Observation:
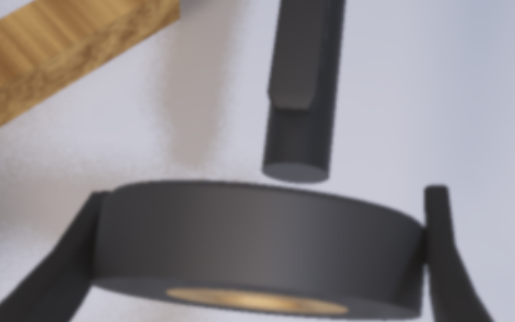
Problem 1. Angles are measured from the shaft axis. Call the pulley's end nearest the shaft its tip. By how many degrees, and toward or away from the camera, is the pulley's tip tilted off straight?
5.5 degrees, toward the camera.
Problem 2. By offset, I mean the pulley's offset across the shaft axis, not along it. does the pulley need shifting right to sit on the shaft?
yes
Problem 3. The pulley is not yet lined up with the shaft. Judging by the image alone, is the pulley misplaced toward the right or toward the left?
Toward the left
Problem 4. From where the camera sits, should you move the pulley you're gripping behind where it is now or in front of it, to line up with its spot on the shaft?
Behind
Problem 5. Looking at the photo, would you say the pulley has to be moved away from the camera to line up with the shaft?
Yes
